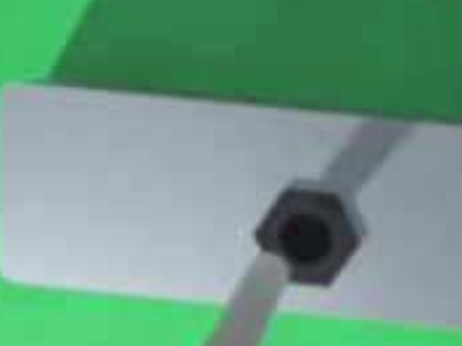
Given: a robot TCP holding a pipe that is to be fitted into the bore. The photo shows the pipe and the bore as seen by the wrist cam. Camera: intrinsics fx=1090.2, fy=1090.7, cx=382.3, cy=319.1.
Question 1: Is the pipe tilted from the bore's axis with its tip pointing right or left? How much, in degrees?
Left, 1 deg
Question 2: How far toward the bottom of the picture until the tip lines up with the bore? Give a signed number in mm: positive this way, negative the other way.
-3.5
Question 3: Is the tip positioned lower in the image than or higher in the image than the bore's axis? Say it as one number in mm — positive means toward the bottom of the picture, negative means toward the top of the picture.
+3.5
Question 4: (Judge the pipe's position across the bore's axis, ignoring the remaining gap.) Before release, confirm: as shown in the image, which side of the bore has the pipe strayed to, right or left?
Left
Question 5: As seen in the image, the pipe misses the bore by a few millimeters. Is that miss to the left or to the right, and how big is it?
To the left, 4.9 mm
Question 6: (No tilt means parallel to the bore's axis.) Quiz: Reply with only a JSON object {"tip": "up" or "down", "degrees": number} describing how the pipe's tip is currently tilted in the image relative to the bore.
{"tip": "up", "degrees": 2}
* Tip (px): (268, 272)
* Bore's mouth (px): (305, 239)
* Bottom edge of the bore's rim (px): (306, 264)
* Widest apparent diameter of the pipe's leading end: 42 px
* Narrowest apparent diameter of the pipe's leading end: 40 px
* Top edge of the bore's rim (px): (305, 214)
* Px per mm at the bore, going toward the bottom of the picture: 5.6
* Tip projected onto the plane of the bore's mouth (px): (279, 258)
